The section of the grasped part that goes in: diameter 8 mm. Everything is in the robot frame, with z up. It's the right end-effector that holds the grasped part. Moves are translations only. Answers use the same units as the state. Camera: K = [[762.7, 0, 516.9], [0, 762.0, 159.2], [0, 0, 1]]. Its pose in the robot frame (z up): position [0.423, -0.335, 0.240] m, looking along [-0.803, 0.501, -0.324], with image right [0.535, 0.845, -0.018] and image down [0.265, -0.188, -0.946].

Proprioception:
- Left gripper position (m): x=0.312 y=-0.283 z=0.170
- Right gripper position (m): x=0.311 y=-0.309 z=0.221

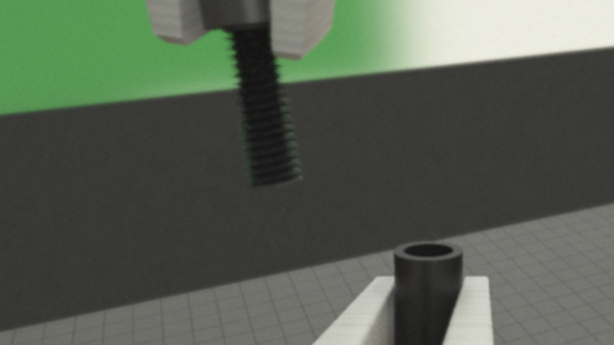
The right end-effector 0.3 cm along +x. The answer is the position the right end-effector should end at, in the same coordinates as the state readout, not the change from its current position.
x=0.314 y=-0.309 z=0.221
